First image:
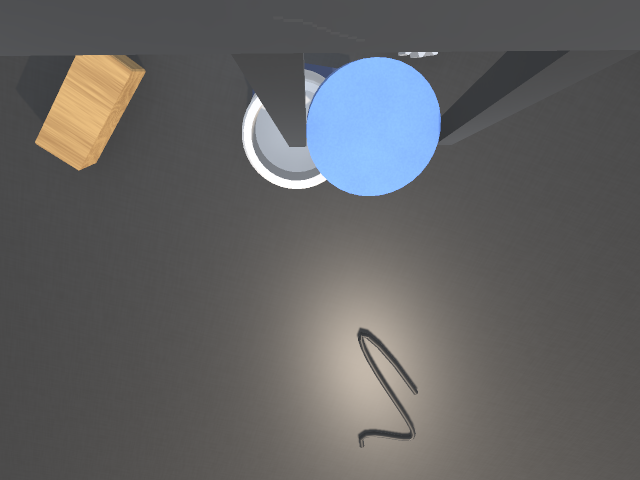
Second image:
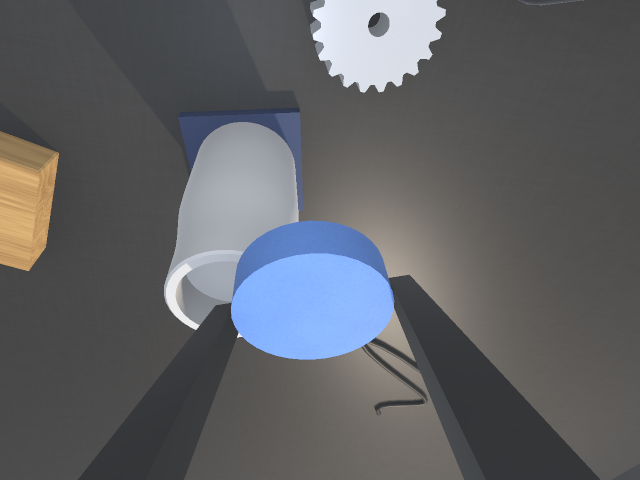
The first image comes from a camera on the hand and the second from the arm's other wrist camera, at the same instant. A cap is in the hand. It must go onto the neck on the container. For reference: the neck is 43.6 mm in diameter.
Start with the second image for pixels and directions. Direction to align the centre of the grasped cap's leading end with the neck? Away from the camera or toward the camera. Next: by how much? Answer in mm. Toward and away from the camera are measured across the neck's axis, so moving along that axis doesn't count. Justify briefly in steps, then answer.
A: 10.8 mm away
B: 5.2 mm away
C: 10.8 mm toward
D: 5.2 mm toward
Leading end at (310, 279), neck at (230, 299)
Gap along the axis ≈ 0.5 mm
Pushed straight on, it lands at (310, 278)
Its miss has a component of 22.3 px toward the camera
Scale that way ≈ 2.06 px/mm
Offset = 22.3 / 2.06 = 10.8 mm
Final answer: A
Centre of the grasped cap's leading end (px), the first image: (367, 126)
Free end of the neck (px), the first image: (296, 136)
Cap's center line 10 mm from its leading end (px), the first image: (371, 129)
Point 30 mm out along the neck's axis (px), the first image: (295, 151)
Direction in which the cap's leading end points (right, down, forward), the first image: [-0.01, -0.41, 0.91]
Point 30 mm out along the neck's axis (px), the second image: (220, 381)
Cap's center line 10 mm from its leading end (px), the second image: (312, 302)
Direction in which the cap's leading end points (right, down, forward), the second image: [-0.06, -0.64, 0.76]
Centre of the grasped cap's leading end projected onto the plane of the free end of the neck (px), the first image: (367, 126)
